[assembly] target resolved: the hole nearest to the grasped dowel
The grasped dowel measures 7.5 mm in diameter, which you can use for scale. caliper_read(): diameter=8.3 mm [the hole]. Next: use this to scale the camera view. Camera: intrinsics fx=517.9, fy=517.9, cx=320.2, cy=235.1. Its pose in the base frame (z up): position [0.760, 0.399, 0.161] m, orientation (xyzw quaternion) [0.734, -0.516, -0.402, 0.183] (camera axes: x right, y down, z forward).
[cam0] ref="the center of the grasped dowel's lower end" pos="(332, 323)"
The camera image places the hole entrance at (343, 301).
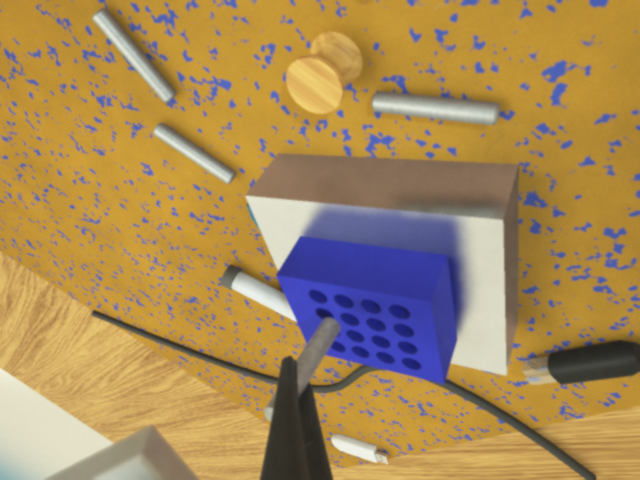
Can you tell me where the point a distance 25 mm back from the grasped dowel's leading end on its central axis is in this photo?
(301, 373)
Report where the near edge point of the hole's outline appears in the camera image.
(346, 296)
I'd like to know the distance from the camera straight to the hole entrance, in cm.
20.2 cm
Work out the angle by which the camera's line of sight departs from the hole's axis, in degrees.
58 deg
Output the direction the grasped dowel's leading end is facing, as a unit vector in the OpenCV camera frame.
[0.44, -0.56, 0.70]
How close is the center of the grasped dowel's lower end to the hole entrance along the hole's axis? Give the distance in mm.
10.6 mm
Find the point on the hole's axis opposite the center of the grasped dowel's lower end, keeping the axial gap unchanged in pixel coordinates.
(332, 323)
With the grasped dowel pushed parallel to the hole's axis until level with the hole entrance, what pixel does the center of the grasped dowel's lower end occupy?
(343, 301)
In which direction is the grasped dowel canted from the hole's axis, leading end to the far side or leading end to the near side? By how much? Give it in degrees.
far side, 8 deg
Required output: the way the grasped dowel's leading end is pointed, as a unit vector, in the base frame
[-0.14, -0.08, -0.99]
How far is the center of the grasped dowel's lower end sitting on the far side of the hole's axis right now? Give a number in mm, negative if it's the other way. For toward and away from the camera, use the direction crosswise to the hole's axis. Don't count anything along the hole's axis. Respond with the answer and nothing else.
0.1
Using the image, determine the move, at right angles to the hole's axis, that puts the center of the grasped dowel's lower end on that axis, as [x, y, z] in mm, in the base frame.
[0.1, -0.1, 0.0]
